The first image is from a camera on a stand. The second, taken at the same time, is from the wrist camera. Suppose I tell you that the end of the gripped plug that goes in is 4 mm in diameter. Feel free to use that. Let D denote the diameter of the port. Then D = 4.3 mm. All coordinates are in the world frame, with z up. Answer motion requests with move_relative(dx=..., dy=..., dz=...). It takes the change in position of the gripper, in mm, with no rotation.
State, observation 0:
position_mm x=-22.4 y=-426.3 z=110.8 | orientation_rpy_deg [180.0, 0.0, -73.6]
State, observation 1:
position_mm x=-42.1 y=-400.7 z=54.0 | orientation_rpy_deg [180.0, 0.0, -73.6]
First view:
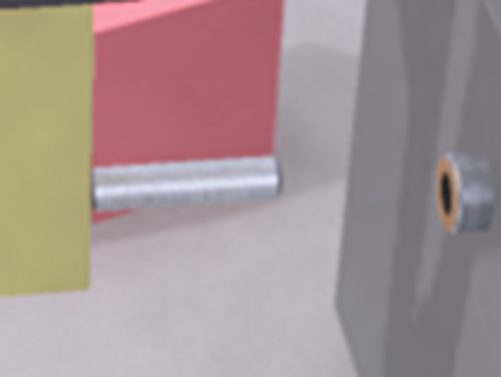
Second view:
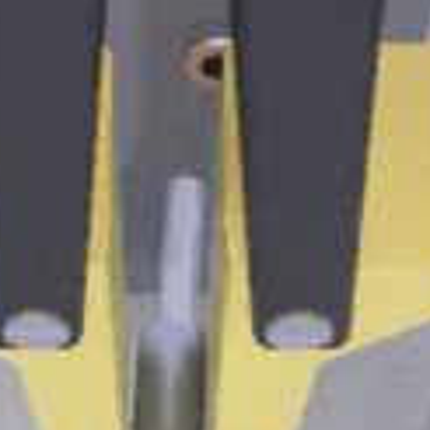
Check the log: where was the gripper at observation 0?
x=-22.4 y=-426.3 z=110.8
